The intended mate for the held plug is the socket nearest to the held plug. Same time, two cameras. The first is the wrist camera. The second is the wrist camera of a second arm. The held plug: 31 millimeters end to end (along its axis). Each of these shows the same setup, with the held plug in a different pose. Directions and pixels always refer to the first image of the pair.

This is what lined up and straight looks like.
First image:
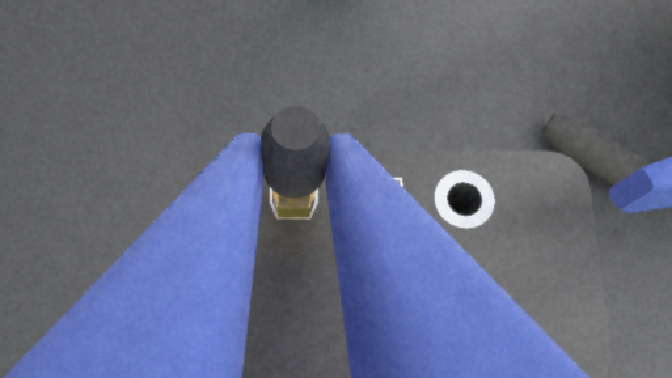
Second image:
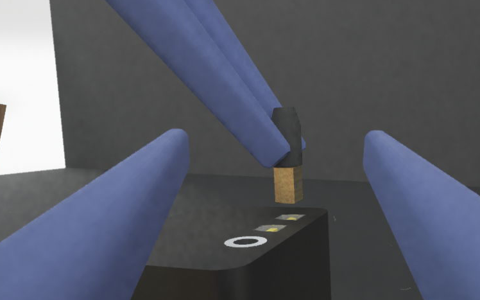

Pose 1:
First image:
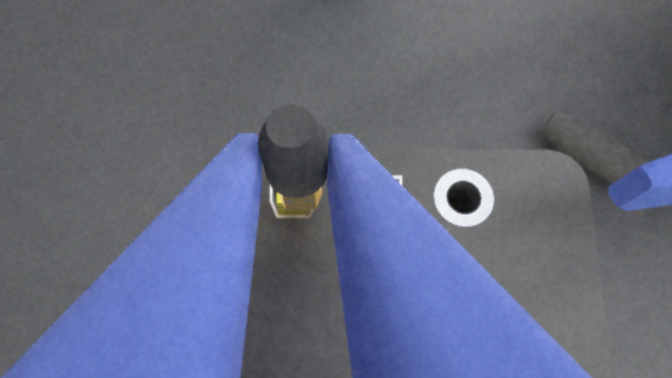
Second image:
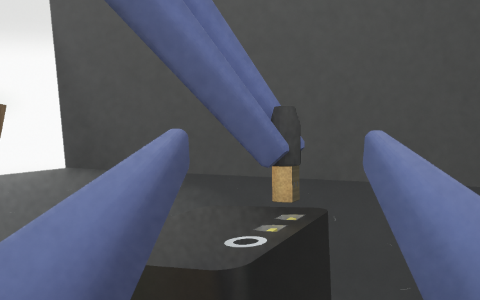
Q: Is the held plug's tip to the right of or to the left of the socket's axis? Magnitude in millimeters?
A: Right, 1.2 mm

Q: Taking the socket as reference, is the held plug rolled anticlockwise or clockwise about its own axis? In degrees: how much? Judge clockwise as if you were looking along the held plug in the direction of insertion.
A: Anticlockwise, 3°

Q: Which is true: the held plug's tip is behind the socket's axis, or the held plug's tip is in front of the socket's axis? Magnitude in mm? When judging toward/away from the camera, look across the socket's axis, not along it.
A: In front, 0.6 mm

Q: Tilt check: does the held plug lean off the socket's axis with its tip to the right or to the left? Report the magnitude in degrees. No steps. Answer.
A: Right, 4°

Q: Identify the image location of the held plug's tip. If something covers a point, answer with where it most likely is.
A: (300, 191)

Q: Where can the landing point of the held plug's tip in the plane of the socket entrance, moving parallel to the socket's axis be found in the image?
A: (299, 199)
